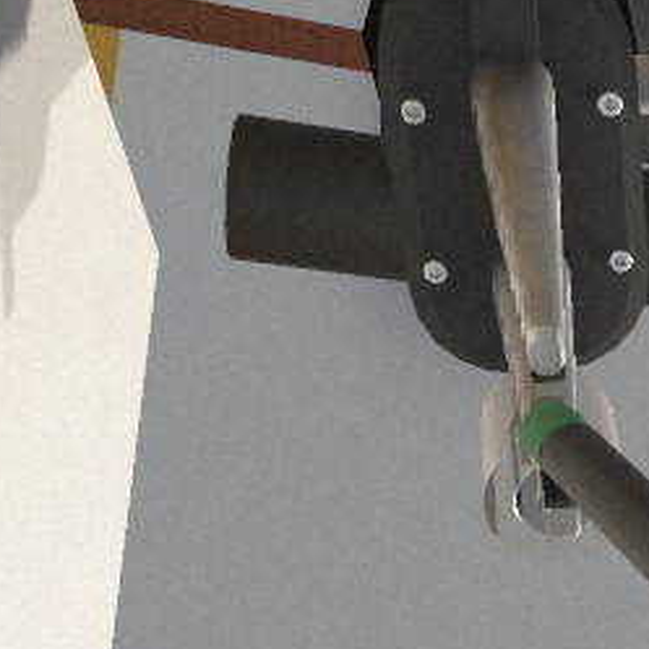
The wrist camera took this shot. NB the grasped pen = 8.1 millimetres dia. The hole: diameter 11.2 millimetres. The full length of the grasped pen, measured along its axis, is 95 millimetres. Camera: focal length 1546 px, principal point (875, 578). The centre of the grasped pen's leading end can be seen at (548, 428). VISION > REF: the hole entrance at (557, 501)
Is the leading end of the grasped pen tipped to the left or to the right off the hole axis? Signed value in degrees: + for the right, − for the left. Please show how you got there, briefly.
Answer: Leading end at (548, 428)
30 mm back along its center line: (632, 512)
If it were straight, that would be at (563, 548)
The difference has a component of 73.2 px to the right
At about 8.96 px/mm, that's 73.2 / 8.96 = 8.2 mm
Its rear end leans asin(8.2 / 30) = 16° that way, so its leading end points to the left
Final answer: -16
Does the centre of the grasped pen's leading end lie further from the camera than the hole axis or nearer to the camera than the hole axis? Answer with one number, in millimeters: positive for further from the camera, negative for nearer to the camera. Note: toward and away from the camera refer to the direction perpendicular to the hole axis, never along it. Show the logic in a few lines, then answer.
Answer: Leading end at (548, 428), hole at (557, 501)
Gap along the axis ≈ 9.1 mm
Pushed straight in, it lands at (544, 398)
Its miss has a component of 104.4 px nearer to the camera
Scale that way ≈ 6.53 px/mm
Offset = 104.4 / 6.53 = 16.0 mm
Final answer: -16.0
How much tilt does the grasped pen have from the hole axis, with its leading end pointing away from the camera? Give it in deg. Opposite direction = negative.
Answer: 6
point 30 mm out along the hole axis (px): (572, 620)
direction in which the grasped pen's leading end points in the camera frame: [-0.49, -0.39, 0.78]
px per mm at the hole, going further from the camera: 6.3
